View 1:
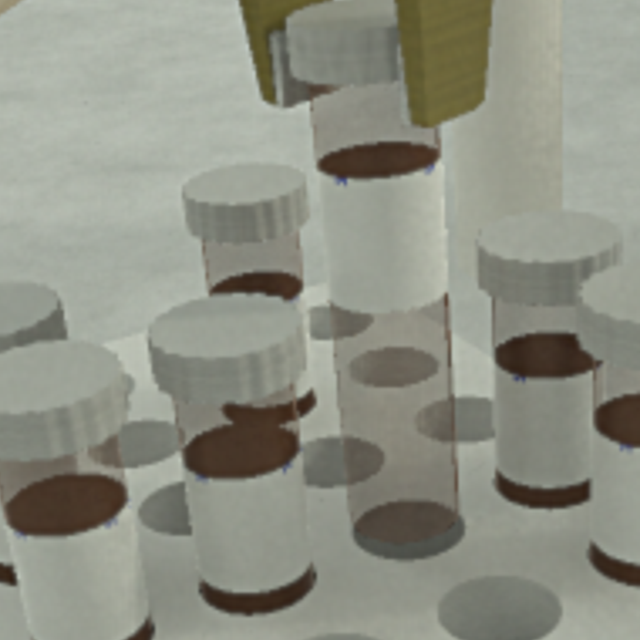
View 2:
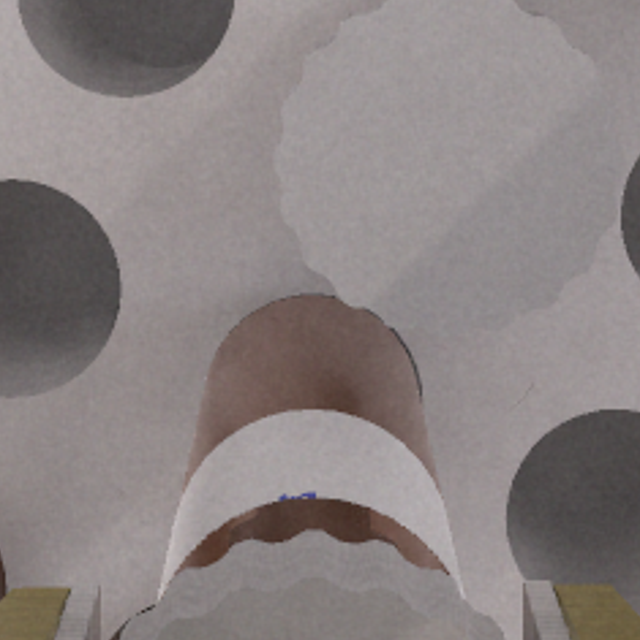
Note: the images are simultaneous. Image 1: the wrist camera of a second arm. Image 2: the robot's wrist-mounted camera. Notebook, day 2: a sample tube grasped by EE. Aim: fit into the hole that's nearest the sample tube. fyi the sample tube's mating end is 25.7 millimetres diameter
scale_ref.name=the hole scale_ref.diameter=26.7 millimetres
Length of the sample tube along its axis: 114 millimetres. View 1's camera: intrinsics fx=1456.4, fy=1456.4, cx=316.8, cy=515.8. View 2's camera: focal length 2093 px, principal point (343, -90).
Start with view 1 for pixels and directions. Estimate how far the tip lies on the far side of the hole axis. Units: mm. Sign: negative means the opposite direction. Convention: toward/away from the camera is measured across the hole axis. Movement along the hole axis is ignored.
-1

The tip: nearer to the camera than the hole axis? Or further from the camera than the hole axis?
Nearer

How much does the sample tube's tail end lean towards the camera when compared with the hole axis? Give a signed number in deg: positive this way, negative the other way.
-1

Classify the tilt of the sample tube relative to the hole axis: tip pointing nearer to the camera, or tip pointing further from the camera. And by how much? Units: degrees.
1° nearer

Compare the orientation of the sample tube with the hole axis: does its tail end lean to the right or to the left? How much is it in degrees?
1° left

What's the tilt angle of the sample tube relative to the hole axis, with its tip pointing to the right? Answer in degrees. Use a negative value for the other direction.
1

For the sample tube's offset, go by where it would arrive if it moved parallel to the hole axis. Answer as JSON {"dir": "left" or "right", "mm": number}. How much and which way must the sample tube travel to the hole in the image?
{"dir": "right", "mm": 1}

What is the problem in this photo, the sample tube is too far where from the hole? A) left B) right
A
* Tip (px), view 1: (404, 517)
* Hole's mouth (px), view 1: (408, 529)
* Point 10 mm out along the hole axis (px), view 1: (406, 492)
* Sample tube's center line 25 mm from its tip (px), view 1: (397, 421)
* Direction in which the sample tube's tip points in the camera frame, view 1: [0.09, 0.86, 0.50]
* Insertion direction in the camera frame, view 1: [0.08, 0.85, 0.52]
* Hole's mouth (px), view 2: (313, 403)
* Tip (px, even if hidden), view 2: (311, 400)
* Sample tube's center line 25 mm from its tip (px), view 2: (311, 456)
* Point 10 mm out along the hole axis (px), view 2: (311, 423)
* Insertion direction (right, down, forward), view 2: [0.01, 0.01, 1.00]
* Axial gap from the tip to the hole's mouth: 4 mm
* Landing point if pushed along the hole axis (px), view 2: (312, 393)
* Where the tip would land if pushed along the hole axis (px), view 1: (405, 531)

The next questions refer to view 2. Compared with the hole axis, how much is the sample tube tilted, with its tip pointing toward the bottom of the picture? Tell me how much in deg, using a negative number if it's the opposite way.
-1

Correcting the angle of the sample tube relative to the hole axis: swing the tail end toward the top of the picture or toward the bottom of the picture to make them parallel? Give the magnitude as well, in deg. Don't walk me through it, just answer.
1° up
